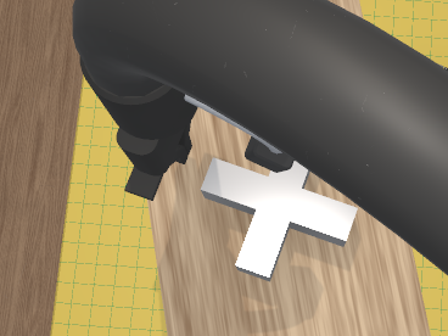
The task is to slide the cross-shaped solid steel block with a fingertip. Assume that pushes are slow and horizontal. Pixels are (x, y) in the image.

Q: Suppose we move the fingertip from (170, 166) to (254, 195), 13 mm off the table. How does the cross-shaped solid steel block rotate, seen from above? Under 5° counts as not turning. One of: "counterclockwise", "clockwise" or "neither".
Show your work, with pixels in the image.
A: In the image, it goes mostly right.
The center of mass is at (279, 202).
The push's line passes through the center of mass.
Pushing right, through the center of mass, slides it with almost no turn.
Answer: neither
